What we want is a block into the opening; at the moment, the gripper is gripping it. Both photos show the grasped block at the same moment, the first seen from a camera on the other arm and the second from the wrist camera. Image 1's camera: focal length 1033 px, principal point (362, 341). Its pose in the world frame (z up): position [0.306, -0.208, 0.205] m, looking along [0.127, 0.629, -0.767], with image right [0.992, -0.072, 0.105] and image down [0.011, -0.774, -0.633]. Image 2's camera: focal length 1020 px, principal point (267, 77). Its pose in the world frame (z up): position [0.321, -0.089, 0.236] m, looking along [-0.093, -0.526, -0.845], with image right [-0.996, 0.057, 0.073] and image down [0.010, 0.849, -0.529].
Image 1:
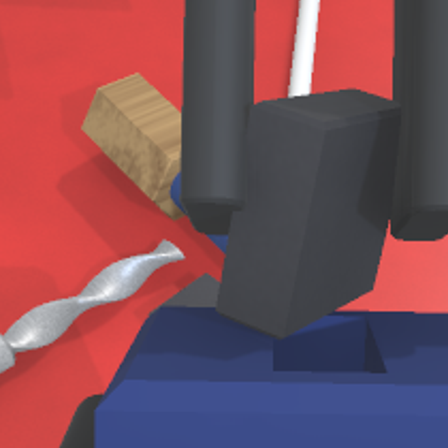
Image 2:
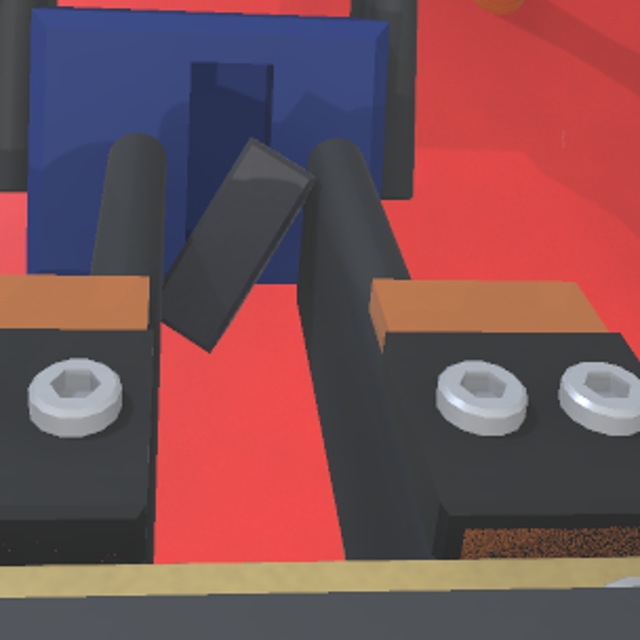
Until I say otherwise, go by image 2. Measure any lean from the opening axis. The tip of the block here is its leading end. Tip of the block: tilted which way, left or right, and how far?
8.7° to the right
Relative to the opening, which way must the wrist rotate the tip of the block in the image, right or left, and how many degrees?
Left, 8.7 degrees
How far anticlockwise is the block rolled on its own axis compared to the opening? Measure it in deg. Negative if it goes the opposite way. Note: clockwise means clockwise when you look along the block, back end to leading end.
-29.6
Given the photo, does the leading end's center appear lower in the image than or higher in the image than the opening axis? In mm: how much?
9.1 mm lower
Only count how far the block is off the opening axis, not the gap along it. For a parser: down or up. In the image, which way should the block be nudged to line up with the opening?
up
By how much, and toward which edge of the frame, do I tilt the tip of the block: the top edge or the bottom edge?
10.5° toward the top edge
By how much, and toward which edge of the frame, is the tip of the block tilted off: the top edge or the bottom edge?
10.5° toward the bottom edge
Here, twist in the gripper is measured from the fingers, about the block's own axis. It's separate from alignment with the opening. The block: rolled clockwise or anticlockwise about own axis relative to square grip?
clockwise
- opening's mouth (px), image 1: (324, 340)
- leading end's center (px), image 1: (298, 304)
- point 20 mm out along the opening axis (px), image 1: (332, 128)
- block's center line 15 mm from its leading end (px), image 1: (327, 165)
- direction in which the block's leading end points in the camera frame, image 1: [-0.21, 0.90, 0.39]
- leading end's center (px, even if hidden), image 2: (247, 233)
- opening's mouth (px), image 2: (229, 155)
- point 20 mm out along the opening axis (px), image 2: (240, 187)
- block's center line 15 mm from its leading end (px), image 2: (235, 240)
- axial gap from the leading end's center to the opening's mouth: 1.6 mm
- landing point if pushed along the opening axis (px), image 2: (246, 230)
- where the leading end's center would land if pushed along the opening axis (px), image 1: (298, 319)
